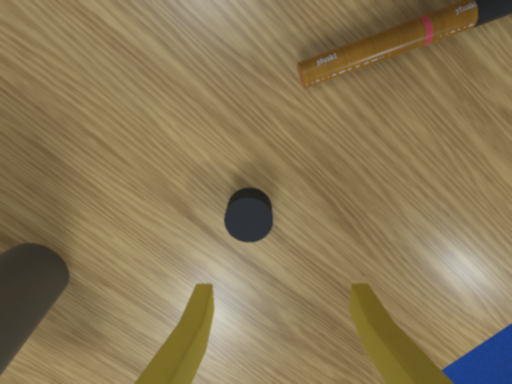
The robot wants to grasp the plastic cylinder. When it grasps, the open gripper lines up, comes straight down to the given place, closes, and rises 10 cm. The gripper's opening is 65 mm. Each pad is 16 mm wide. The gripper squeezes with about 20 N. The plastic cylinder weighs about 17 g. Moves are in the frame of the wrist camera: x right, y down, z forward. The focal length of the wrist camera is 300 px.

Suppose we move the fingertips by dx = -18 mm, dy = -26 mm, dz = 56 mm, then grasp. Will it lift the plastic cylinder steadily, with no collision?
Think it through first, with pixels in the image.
Open fingertips: (197, 228) and (295, 228)
Their height above the table: 26 mm
Way in: clear.
Between the pads: nothing. They close 4 mm short of it.
Answer: No

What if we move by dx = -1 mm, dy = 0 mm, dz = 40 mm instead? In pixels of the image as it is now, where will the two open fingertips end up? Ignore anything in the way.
(221, 274) and (328, 274)

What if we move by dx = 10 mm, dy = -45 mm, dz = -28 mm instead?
(228, 206) and (397, 205)

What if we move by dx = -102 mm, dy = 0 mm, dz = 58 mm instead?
(73, 267) and (170, 267)

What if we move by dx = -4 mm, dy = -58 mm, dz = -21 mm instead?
(197, 173) and (356, 172)

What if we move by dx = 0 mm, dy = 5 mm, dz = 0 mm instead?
(213, 307) and (349, 307)

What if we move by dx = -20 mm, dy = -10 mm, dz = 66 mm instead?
(198, 249) and (291, 249)

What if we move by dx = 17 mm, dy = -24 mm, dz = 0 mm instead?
(248, 247) and (385, 247)

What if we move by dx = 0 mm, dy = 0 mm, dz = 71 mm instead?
(227, 262) and (318, 262)
